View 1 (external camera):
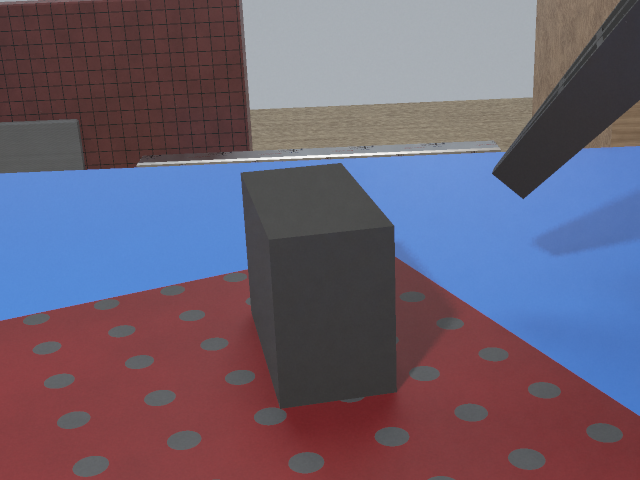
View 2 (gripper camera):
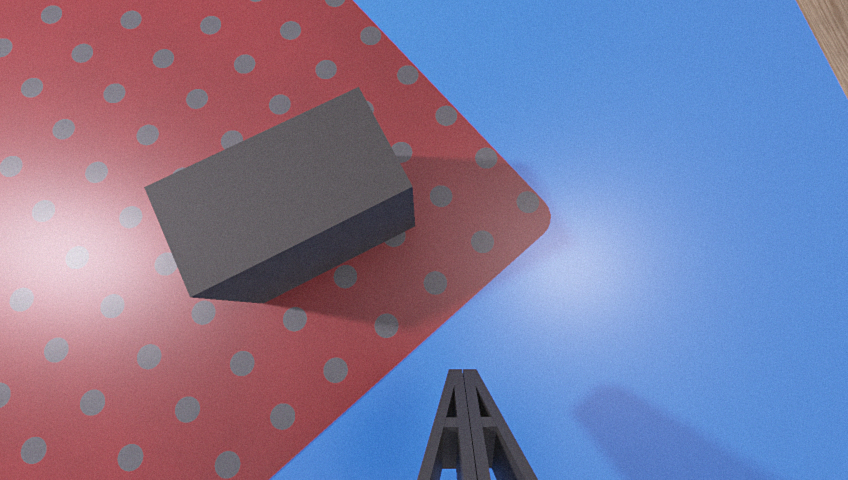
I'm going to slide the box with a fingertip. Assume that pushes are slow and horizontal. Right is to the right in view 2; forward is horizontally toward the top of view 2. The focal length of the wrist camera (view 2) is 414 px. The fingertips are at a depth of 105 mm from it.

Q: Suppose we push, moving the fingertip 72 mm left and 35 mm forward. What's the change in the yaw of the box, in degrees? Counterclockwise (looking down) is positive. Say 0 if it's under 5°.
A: -26

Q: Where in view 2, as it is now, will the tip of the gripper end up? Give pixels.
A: [190, 249]

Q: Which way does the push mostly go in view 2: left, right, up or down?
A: left
